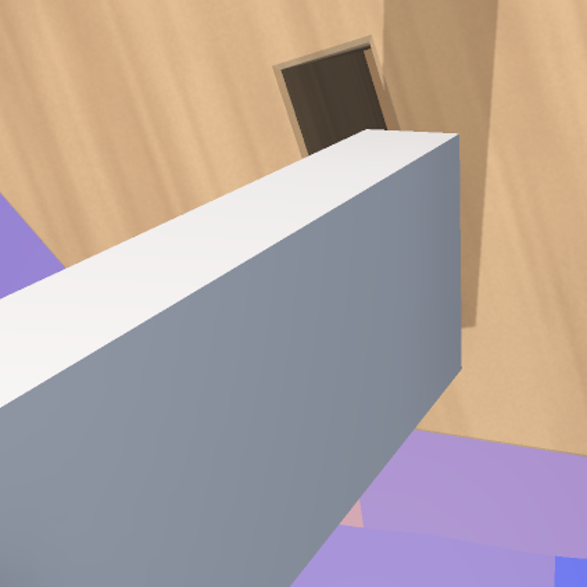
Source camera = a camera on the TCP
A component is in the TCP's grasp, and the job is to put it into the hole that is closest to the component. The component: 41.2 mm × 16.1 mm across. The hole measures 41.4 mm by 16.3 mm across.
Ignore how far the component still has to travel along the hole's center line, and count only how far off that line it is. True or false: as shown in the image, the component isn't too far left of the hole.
True
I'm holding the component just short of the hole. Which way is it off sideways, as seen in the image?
Right.
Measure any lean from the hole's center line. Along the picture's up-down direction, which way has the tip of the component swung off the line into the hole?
Upward
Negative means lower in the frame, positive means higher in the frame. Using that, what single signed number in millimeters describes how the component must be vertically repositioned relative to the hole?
+12.1 mm
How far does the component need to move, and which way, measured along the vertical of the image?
12.1 mm toward the top
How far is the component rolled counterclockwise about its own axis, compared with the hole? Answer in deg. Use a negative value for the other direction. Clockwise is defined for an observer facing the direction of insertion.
-17
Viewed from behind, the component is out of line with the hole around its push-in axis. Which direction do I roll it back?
Counterclockwise
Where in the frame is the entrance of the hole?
(359, 173)
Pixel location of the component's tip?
(417, 250)
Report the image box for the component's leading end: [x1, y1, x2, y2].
[376, 135, 457, 359]
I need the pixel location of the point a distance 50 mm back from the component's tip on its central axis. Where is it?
(280, 363)
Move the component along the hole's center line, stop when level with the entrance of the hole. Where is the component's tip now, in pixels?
(422, 242)
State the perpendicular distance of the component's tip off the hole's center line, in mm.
16.4 mm
